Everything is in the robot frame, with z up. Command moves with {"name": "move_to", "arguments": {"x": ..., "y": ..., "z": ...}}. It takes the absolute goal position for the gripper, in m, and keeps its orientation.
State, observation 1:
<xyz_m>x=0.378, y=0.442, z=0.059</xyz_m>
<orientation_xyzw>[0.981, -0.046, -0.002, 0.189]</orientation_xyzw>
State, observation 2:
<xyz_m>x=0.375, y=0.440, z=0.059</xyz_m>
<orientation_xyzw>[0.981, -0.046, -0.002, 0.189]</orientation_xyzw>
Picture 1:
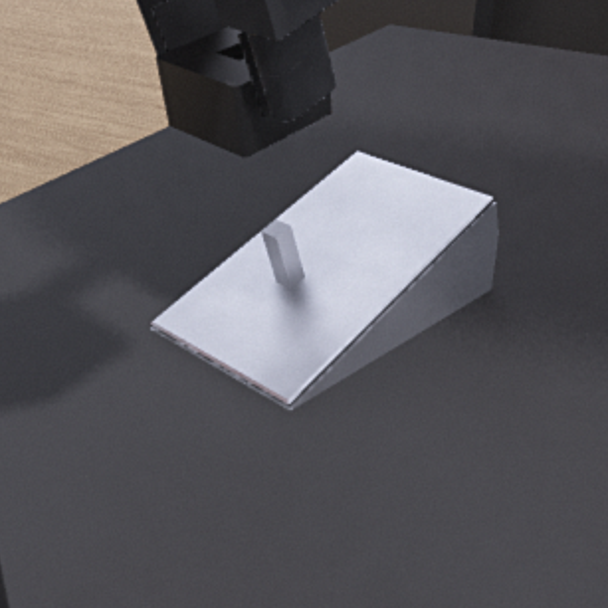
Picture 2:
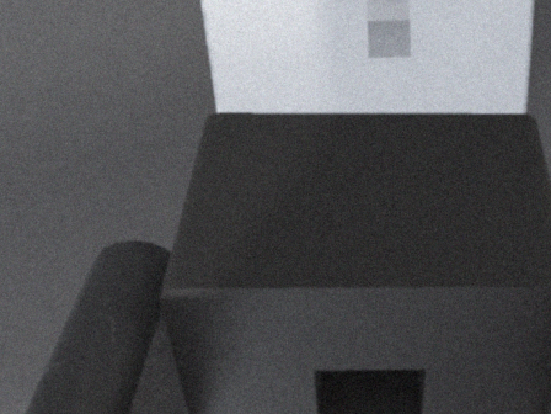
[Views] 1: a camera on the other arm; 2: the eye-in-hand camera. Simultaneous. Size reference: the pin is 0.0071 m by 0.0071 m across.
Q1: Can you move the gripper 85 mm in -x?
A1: {"name": "move_to", "arguments": {"x": 0.290, "y": 0.440, "z": 0.059}}
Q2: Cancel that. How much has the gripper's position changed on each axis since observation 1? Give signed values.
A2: x=-0.003, y=-0.002, z=0.000
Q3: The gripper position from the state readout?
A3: x=0.375, y=0.440, z=0.059
